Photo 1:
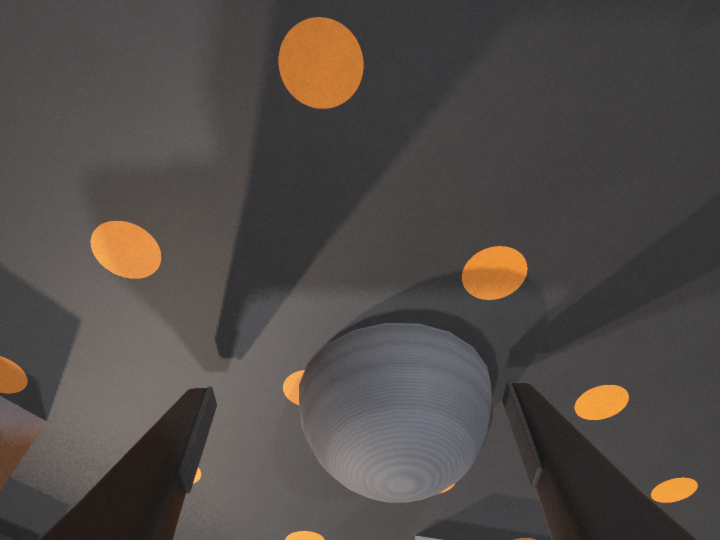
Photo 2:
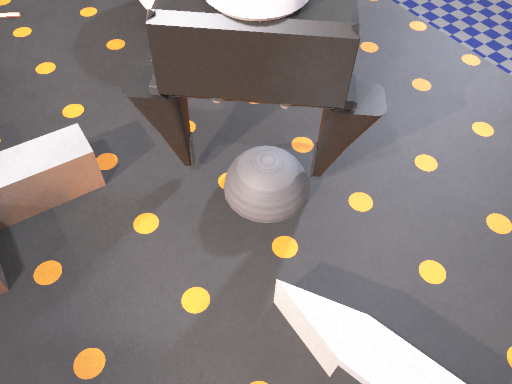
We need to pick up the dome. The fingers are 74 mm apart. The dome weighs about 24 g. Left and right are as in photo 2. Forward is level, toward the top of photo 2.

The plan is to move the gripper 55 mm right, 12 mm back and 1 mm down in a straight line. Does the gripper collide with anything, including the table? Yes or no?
Yes
